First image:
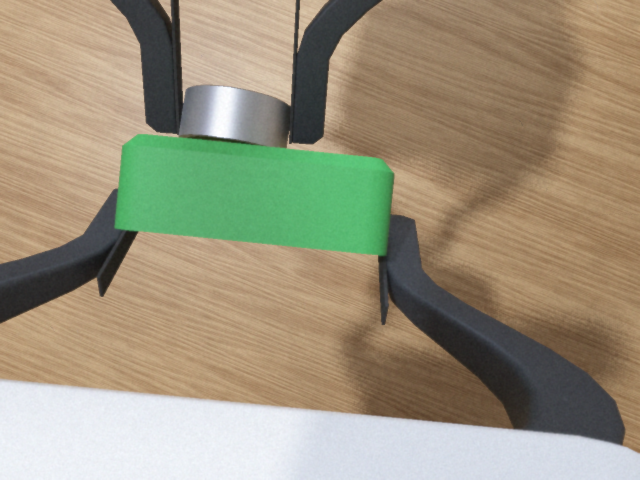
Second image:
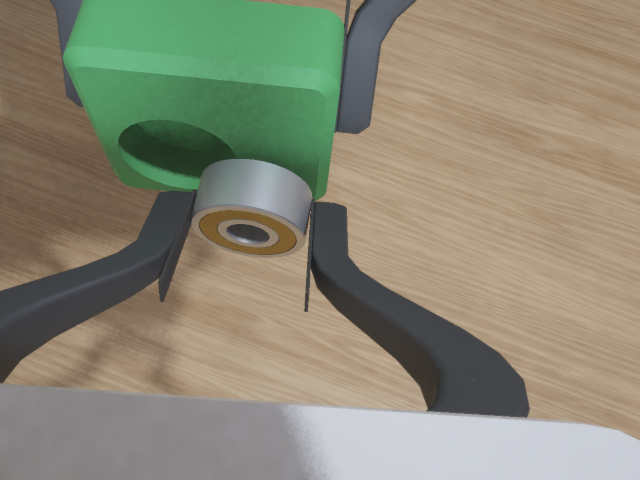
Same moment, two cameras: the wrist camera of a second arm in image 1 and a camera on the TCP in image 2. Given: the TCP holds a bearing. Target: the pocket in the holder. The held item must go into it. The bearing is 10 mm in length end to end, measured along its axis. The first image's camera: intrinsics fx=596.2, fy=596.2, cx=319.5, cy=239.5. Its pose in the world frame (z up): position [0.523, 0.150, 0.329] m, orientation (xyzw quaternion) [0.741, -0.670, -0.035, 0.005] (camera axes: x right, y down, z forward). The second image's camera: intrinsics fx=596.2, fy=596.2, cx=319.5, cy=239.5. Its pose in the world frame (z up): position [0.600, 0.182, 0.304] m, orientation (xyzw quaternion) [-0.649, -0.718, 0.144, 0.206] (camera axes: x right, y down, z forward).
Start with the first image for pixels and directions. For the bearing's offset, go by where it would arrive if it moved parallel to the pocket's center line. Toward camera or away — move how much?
6.6 mm toward the camera.

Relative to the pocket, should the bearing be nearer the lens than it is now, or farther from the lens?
Nearer

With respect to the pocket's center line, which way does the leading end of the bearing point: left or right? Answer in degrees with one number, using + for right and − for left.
-3

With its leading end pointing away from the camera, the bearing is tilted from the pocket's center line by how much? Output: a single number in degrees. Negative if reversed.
-1

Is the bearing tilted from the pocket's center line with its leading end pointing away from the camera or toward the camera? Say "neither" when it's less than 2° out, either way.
neither
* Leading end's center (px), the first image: (232, 146)
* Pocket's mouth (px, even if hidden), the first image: (303, 164)
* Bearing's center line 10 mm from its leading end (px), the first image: (239, 100)
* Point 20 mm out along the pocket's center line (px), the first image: (313, 66)
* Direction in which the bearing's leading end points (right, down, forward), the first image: [-0.15, 0.99, 0.00]
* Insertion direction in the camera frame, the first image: [-0.10, 0.99, 0.03]
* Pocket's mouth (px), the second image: (178, 157)
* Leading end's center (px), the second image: (256, 190)
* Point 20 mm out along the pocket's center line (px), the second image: (158, 248)
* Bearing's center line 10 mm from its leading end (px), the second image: (247, 234)
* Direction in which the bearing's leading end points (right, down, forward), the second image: [0.12, -0.90, 0.43]
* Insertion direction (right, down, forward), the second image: [0.08, -0.89, 0.45]
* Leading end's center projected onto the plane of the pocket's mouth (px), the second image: (258, 179)
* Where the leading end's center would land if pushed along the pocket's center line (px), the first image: (231, 159)
